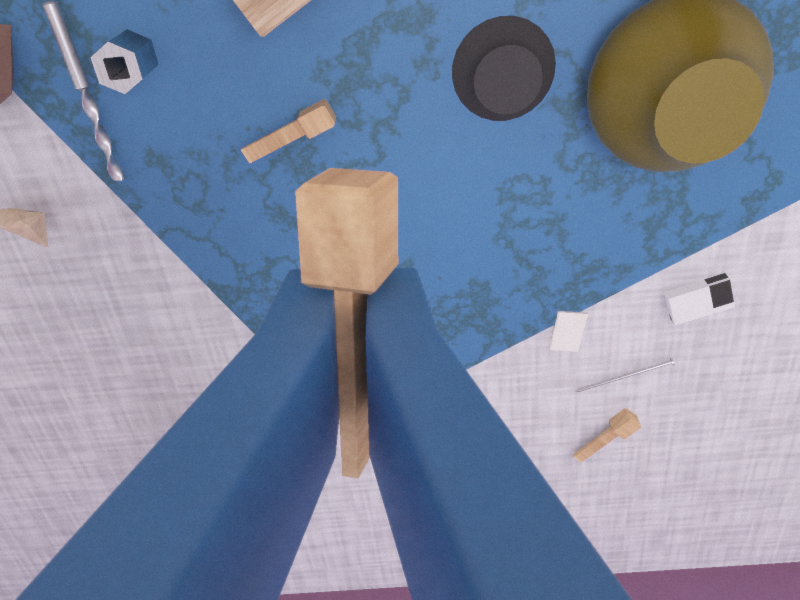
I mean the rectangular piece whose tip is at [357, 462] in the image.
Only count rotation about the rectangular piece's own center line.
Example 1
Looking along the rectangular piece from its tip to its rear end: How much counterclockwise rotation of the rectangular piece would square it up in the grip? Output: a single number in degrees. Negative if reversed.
-18
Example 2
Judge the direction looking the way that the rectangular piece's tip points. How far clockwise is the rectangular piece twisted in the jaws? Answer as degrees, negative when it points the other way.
18
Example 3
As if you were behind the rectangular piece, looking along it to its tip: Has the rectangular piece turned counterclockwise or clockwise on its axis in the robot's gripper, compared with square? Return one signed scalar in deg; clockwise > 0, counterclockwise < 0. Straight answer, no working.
18
